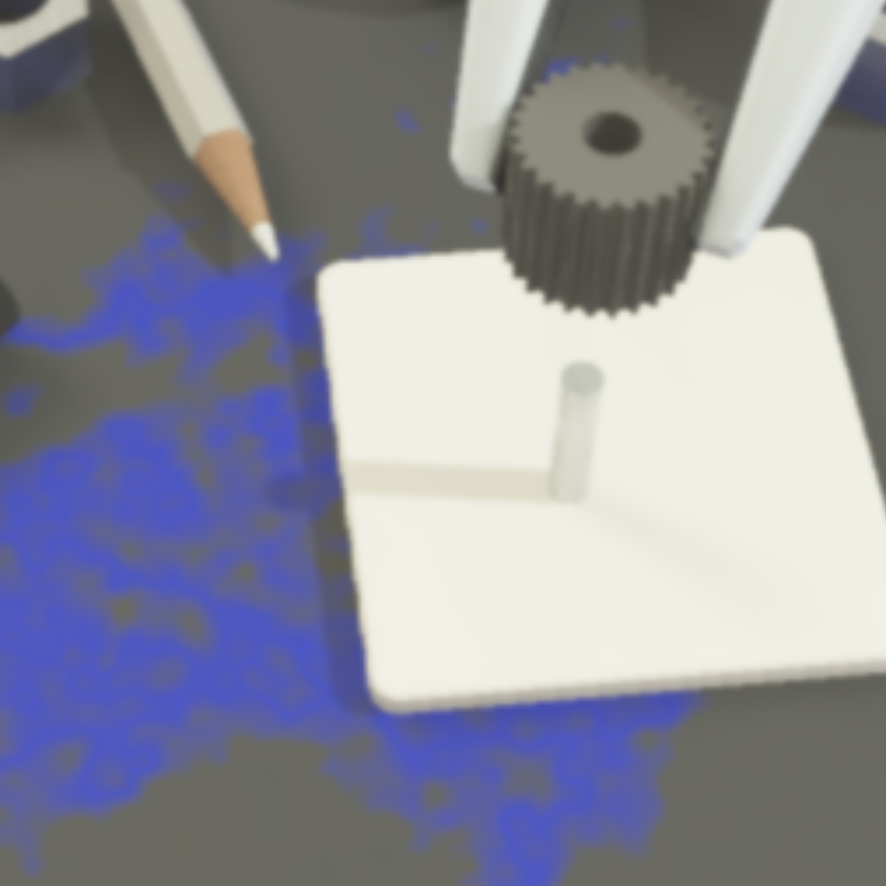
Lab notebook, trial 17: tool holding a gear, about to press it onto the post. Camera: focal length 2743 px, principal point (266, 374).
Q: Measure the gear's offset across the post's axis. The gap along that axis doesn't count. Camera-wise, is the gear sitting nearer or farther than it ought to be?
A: nearer

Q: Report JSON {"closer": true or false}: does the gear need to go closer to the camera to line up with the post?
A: {"closer": false}
